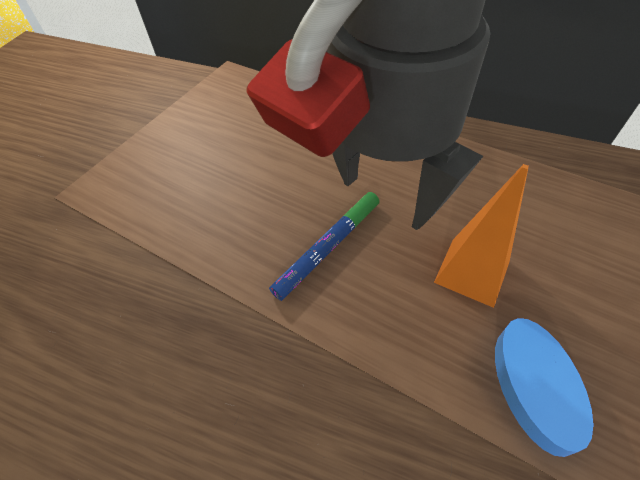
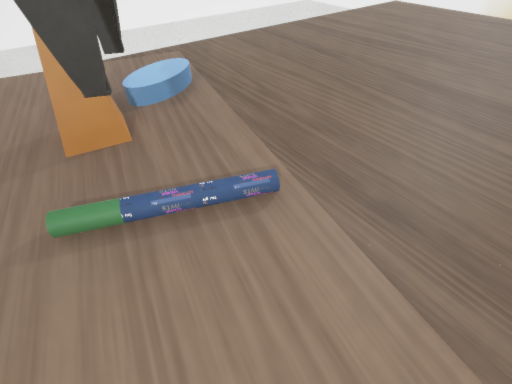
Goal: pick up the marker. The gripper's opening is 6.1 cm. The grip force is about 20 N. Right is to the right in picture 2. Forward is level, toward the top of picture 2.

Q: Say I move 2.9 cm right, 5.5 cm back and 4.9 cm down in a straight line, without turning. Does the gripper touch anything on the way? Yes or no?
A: No
